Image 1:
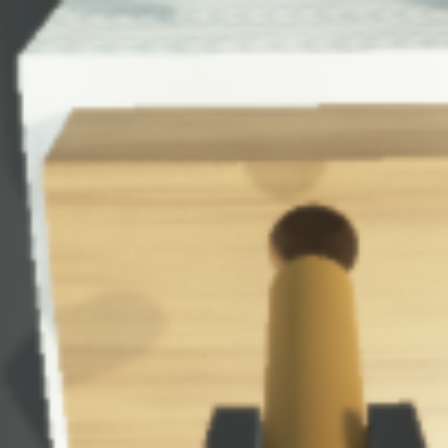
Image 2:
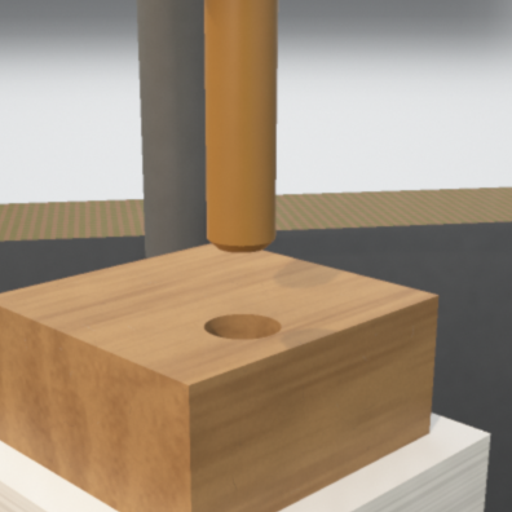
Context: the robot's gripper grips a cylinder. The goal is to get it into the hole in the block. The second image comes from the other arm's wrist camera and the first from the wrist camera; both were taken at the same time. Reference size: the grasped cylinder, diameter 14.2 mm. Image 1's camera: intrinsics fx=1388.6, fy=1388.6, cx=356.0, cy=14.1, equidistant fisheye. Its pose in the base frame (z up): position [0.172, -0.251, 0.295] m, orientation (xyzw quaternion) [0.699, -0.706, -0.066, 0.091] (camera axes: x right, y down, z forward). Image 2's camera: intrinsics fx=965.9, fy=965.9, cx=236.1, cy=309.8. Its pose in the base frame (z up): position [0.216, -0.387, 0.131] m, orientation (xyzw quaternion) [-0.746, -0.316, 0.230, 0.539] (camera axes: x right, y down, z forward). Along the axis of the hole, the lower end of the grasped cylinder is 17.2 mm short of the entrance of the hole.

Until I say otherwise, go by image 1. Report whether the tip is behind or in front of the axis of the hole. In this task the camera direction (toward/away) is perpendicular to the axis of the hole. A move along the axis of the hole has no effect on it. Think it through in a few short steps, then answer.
Image 1: tip at (311, 290), hole at (313, 247)
Image 2: tip at (241, 246), hole at (242, 326)
Let g be the gap along the axis, d the offset away from image 1's camera, and s the offset to the right in image 1
s ≈ -0.4 mm
In image 1 it looks 7.3 mm out along the axis: 0.38 g + 0.92 d = 7.3
In image 2 it looks 16.5 mm out along the axis: 0.94 g + 0.24 d - 0.23 s = 16.5
Solving: g = 17.2 mm, d = 0.8 mm
=> Behind
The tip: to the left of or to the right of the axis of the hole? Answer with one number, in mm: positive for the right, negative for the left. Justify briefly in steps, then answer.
Tip at (311, 290), hole at (313, 247)
Gap along the axis ≈ 17.2 mm
Pushed straight in, it lands at (311, 251)
Its miss has a component of 2.1 px to the left
Scale that way ≈ 5.57 px/mm
Offset = 2.1 / 5.57 = 0.4 mm
=> -0.4
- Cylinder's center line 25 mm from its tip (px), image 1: (312, 356)
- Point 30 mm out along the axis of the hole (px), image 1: (314, 318)
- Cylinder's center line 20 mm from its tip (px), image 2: (241, 150)
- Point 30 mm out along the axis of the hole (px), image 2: (242, 186)
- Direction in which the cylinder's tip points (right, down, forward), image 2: [0.00, 0.95, 0.32]
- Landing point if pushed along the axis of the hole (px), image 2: (241, 325)
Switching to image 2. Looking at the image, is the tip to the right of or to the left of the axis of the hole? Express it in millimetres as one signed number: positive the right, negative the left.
-0.3
